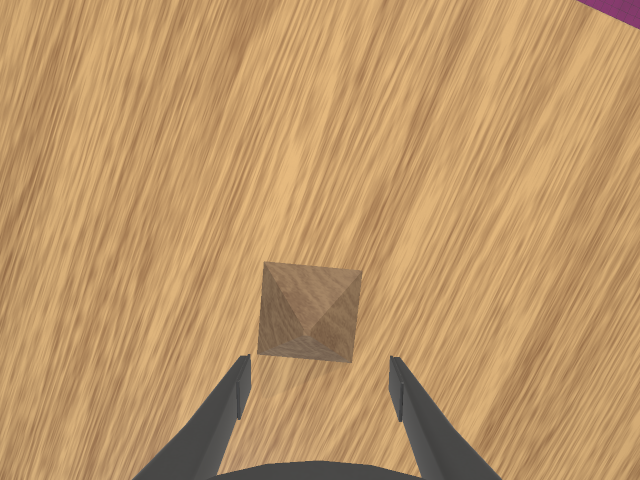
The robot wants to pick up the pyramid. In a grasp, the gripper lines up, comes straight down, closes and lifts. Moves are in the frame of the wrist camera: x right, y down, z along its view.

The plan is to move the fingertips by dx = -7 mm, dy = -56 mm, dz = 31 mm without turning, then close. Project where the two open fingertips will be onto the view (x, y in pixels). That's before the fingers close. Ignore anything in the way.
(248, 238) and (364, 240)

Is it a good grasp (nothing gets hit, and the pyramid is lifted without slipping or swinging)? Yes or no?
No

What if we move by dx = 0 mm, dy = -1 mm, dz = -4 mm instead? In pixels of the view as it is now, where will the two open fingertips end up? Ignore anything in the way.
(249, 373) and (390, 374)

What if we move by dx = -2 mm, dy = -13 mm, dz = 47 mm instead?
(263, 316) and (369, 318)

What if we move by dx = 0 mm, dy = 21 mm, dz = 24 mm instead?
(260, 396) and (379, 398)

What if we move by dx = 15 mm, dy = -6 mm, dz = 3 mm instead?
(287, 355) and (422, 356)

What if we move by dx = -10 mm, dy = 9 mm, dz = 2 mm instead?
(228, 390) and (364, 392)

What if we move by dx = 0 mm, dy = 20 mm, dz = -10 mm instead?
(246, 430) and (393, 432)

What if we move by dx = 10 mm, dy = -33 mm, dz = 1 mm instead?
(274, 292) and (411, 294)

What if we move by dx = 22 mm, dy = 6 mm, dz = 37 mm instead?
(306, 357) and (418, 359)
